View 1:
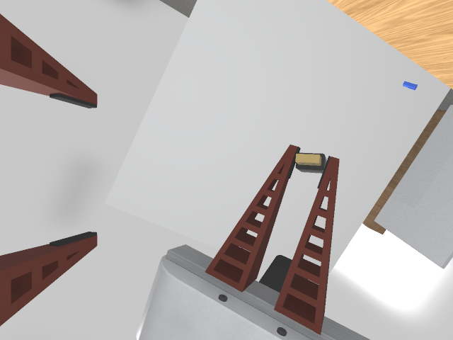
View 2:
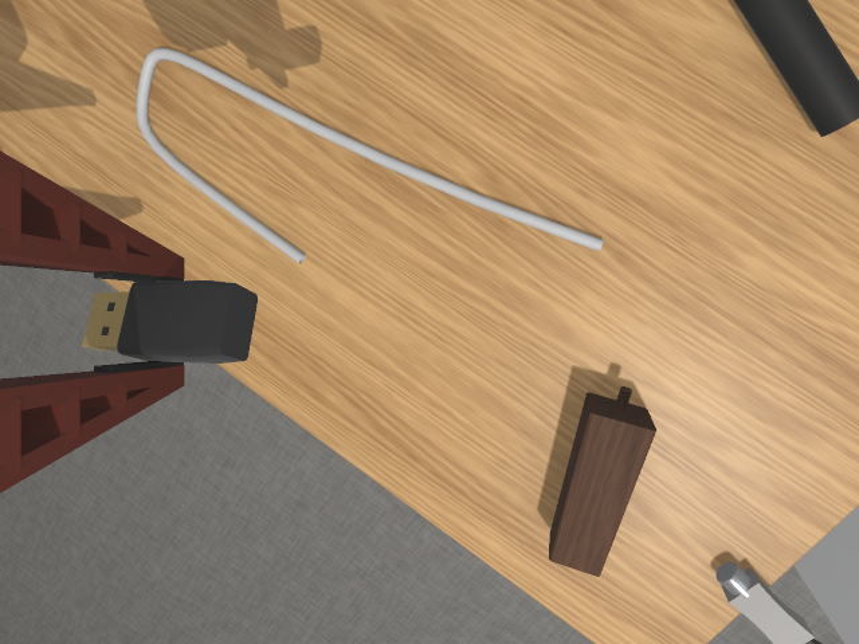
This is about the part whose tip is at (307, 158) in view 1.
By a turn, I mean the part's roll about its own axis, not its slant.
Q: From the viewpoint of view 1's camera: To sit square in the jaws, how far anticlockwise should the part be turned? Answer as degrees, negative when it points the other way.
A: -15
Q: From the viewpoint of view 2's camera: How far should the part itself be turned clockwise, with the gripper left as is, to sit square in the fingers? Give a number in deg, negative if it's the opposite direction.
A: -15
